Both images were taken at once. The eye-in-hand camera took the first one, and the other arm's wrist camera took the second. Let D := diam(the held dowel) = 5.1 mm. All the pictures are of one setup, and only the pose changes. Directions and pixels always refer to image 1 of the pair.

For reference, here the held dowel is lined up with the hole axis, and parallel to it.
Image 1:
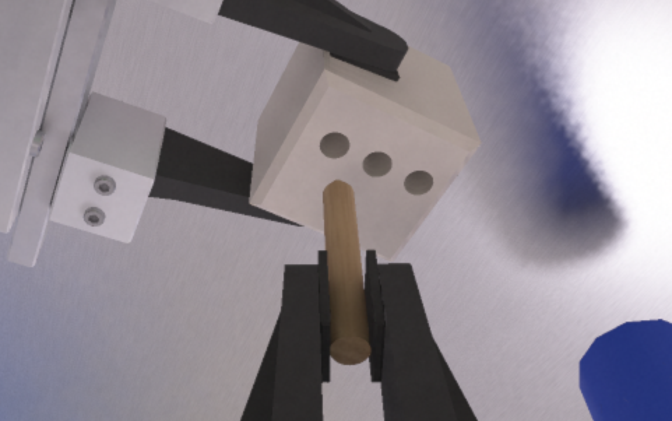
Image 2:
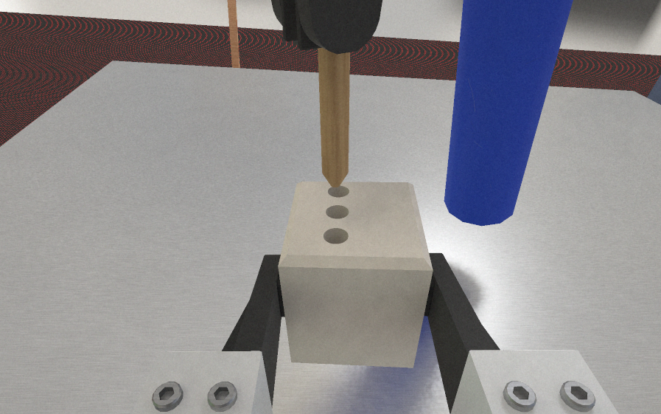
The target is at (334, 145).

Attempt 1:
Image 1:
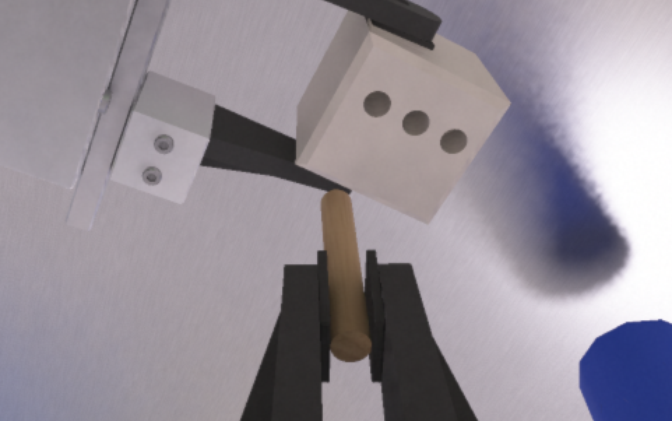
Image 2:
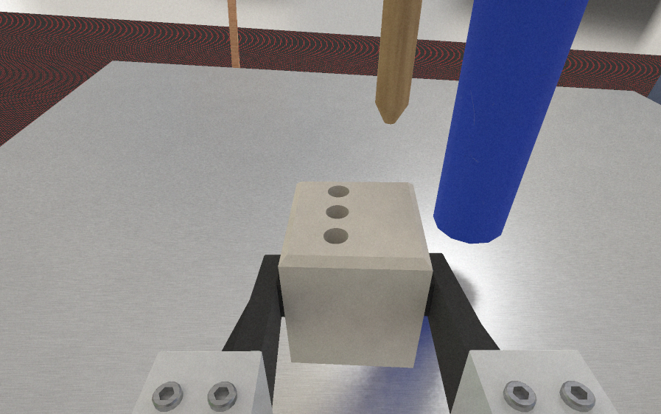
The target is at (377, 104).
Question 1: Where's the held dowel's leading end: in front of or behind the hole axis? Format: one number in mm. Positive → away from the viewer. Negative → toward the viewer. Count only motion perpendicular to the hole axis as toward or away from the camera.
3.6
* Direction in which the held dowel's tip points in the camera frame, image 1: [0.02, -0.51, 0.86]

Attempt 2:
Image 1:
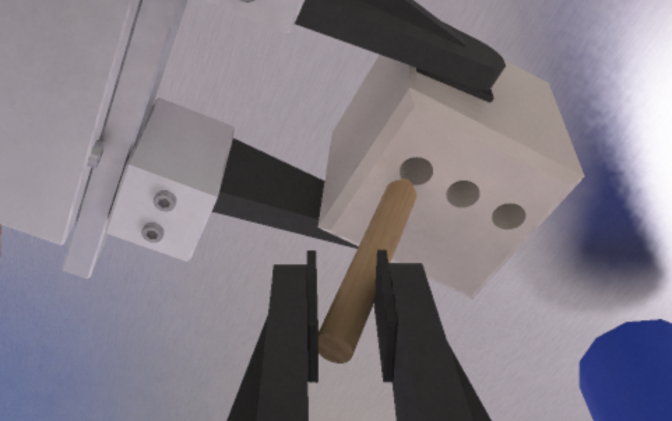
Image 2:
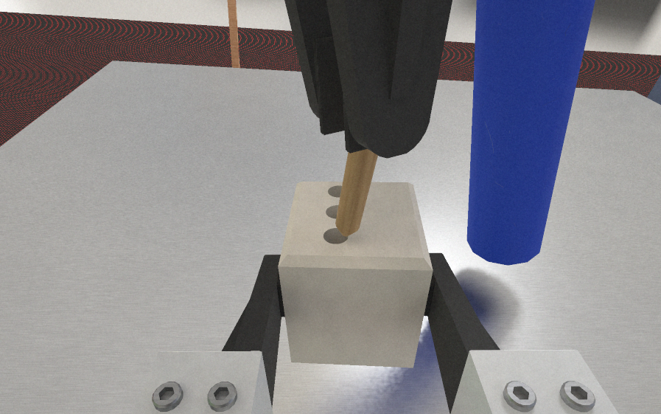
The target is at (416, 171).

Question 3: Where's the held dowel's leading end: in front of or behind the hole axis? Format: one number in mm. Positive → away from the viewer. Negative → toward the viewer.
1.4
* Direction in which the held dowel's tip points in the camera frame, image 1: [0.37, -0.57, 0.74]
